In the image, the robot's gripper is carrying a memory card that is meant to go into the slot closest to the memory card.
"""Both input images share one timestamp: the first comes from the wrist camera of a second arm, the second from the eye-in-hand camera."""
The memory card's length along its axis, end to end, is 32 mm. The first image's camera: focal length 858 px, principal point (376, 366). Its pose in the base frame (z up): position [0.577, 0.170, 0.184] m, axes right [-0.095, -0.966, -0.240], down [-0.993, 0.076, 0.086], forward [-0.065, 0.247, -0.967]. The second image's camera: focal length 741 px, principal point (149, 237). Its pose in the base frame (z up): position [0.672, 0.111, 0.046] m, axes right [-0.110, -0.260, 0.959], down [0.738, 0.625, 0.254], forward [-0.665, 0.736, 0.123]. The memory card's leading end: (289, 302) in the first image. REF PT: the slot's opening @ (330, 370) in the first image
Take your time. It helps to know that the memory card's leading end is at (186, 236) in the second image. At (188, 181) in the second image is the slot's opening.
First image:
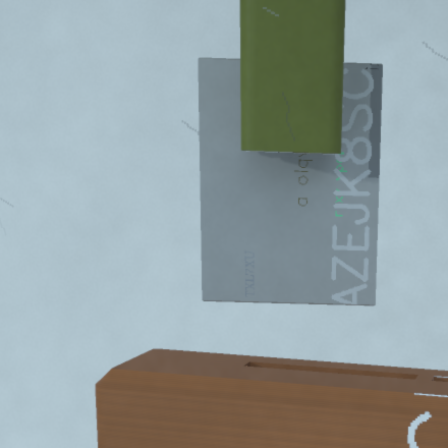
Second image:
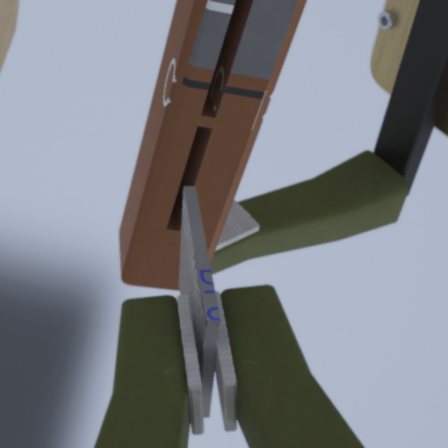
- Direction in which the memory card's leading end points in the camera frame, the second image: [-0.07, -0.65, 0.75]
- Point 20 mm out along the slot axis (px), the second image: (200, 251)
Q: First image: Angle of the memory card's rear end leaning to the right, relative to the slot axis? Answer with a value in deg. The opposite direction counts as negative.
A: 0
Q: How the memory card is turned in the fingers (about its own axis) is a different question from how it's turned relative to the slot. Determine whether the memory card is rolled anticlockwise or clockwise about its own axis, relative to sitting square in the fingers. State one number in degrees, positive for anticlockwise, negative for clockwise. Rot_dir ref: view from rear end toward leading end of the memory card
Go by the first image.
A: -5
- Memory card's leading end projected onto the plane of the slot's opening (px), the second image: (181, 205)
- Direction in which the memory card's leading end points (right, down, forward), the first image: [-0.03, 0.97, 0.24]
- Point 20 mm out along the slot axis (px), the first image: (333, 227)
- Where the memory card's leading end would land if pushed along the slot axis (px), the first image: (288, 367)
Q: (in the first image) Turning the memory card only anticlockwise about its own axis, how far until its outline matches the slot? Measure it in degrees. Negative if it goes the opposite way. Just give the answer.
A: -12
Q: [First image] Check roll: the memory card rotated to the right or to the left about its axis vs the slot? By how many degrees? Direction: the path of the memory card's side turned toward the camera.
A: Right, 12 degrees
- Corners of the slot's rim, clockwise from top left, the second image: (197, 126), (212, 128), (179, 231), (166, 229)
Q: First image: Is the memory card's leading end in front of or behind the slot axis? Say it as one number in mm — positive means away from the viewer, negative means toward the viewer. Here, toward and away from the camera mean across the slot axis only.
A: 1.3
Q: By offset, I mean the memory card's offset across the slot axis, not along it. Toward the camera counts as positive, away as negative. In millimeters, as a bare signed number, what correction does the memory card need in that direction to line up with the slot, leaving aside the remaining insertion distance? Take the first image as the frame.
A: 1.3
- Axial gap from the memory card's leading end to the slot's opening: 9.3 mm
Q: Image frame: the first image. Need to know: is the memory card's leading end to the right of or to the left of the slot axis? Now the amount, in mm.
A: Left, 5.8 mm
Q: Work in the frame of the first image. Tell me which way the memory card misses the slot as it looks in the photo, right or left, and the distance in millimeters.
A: Left, 5.8 millimeters
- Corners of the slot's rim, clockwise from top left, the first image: (243, 365), (249, 361), (418, 374), (415, 379)
